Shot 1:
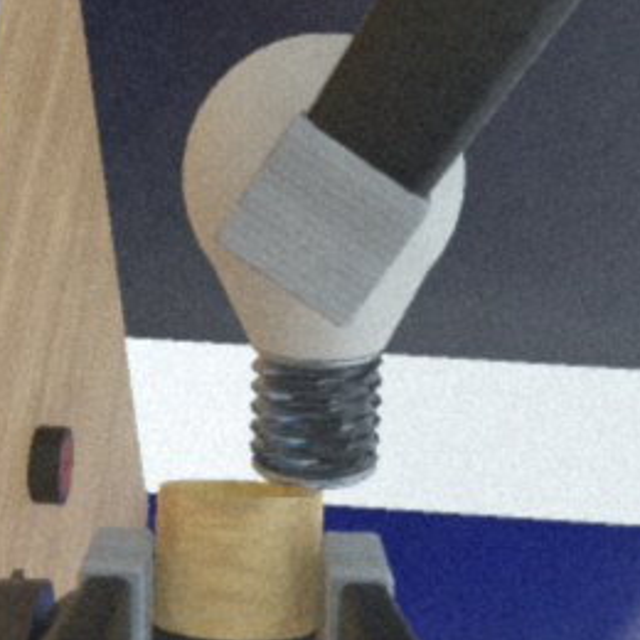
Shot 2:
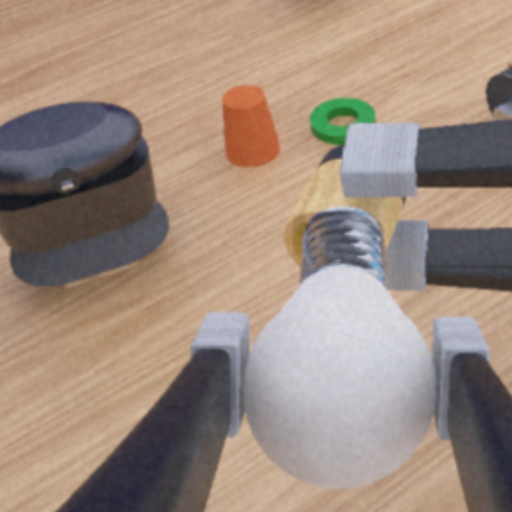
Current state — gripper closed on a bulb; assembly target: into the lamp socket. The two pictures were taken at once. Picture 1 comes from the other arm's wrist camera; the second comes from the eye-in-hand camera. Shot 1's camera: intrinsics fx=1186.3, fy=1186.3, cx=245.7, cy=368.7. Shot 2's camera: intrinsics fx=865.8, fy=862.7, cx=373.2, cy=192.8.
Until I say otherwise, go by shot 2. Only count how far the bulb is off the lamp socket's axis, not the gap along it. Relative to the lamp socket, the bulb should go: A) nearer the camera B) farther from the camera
B

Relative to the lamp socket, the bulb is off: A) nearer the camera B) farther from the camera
A

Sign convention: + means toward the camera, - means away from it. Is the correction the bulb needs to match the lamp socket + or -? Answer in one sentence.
The correction is -.

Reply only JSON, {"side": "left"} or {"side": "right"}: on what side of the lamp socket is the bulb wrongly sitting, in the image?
{"side": "right"}

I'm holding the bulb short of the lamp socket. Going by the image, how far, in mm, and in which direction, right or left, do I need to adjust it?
1.0 mm, left

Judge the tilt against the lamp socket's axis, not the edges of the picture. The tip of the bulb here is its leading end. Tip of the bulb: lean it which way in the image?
Right

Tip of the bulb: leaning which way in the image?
Left

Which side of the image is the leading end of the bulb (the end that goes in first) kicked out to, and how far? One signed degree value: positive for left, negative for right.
16.4°
